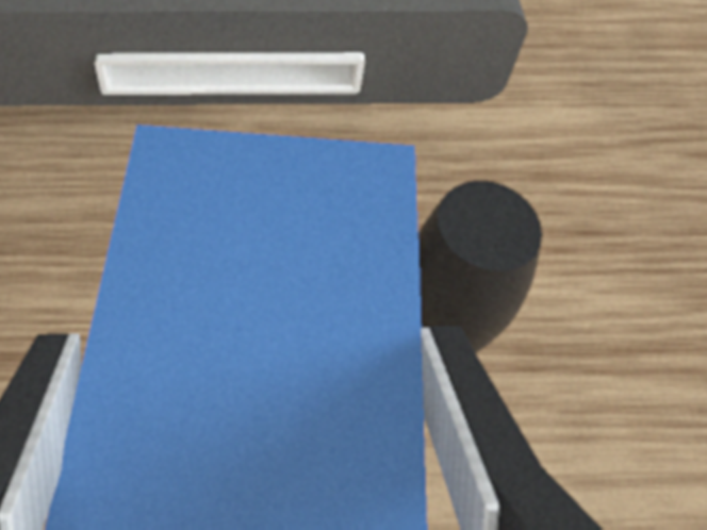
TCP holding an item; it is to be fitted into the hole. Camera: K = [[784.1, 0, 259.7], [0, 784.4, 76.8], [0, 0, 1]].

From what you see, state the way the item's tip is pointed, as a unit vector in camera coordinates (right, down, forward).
[0.09, -0.79, 0.61]
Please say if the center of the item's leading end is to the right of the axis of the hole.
Yes
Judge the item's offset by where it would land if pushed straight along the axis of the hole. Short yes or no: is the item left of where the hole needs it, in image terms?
No
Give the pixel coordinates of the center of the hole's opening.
[230, 77]
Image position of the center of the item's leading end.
[274, 144]
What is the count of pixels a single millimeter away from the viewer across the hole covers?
3.2
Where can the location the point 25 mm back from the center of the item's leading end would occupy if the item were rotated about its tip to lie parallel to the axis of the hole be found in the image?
[278, 271]
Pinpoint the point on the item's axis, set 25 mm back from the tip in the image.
[261, 273]
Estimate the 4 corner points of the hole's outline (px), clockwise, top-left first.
[105, 66], [354, 65], [351, 87], [109, 88]
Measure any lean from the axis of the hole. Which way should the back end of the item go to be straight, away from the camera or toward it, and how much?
Toward the camera, 3 degrees.
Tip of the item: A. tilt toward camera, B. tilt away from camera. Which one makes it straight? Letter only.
B
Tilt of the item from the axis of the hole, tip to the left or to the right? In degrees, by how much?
6° right
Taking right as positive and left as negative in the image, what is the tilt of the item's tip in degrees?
6°
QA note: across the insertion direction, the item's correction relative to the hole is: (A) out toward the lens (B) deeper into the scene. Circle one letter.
B
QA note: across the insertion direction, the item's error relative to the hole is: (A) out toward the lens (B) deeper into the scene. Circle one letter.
A
